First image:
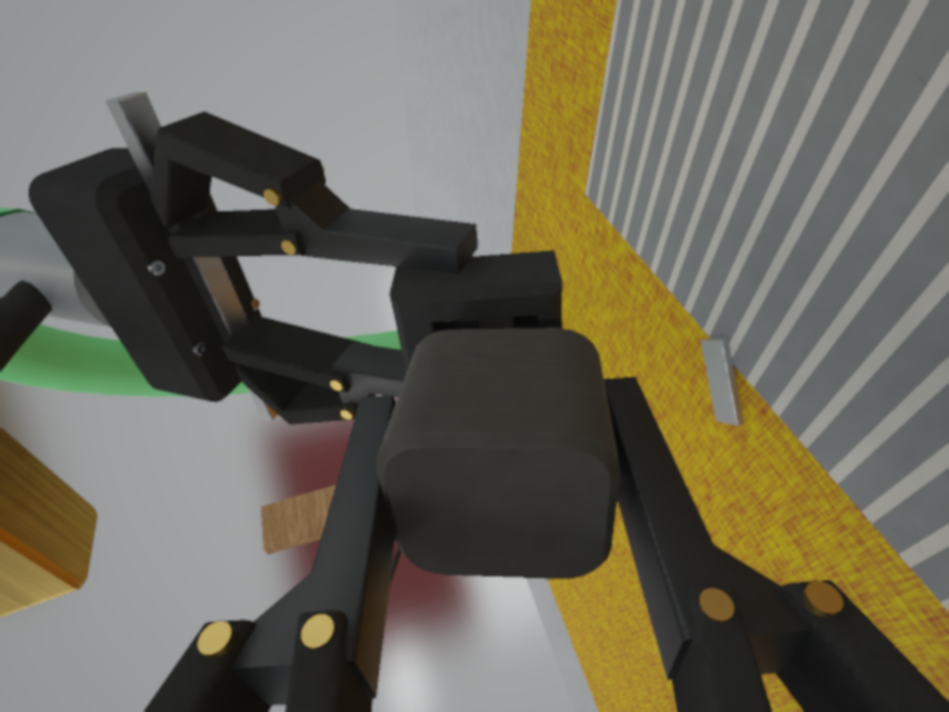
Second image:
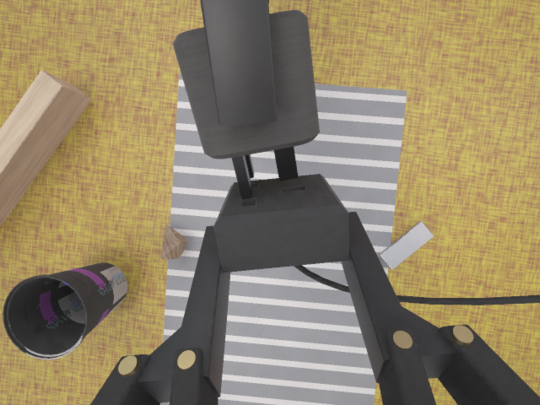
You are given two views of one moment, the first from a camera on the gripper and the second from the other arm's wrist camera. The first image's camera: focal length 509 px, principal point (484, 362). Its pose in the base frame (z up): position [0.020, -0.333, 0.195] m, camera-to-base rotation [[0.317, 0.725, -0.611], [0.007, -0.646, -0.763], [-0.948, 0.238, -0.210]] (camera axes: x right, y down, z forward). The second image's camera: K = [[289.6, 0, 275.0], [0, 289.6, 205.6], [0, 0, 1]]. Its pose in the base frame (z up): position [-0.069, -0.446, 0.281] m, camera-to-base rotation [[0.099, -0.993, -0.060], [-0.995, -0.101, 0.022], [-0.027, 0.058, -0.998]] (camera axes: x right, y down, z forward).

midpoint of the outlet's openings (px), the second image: (274, 190)
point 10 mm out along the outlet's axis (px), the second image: (271, 166)
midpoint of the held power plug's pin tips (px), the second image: (271, 181)
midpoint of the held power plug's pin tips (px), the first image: (510, 354)
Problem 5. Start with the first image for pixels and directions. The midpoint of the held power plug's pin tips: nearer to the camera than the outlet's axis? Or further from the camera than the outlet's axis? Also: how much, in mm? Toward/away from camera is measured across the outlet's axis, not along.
1.0 mm nearer
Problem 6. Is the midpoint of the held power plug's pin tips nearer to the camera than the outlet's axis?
yes
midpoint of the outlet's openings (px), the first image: (489, 353)
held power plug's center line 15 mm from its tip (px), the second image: (264, 146)
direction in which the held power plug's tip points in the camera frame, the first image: [0.08, -0.57, 0.81]
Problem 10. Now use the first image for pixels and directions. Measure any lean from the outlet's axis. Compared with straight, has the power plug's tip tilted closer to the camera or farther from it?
Farther from the camera.
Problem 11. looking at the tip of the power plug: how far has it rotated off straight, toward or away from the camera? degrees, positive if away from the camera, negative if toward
+4°
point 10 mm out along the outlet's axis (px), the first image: (489, 376)
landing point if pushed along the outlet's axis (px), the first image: (509, 349)
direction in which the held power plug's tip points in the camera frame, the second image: [0.17, 0.88, 0.43]
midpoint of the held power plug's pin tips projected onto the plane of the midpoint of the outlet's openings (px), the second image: (271, 186)
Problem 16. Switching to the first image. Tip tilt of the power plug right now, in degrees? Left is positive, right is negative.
-5°
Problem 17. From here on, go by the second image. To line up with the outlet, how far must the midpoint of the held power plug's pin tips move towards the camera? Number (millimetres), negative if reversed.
6.0
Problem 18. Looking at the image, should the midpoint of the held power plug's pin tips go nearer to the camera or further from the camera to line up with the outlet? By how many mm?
6.0 mm nearer
